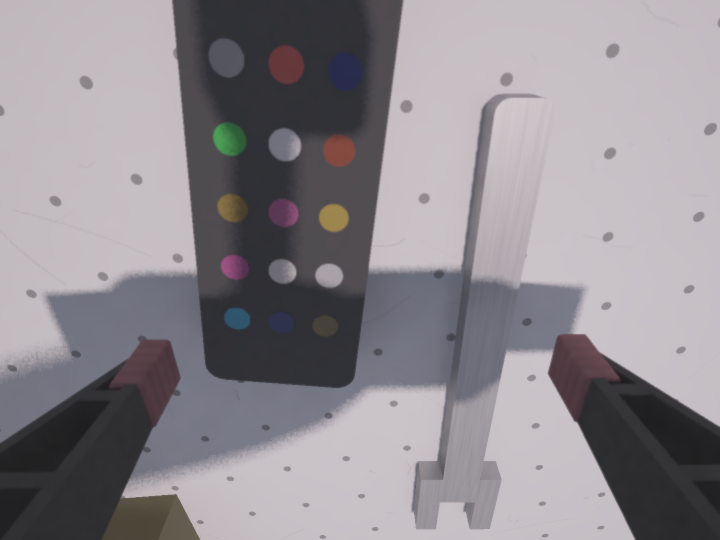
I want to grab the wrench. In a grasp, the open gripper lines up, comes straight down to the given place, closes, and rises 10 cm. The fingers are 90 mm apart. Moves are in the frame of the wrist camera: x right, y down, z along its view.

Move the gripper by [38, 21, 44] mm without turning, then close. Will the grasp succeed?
Yes
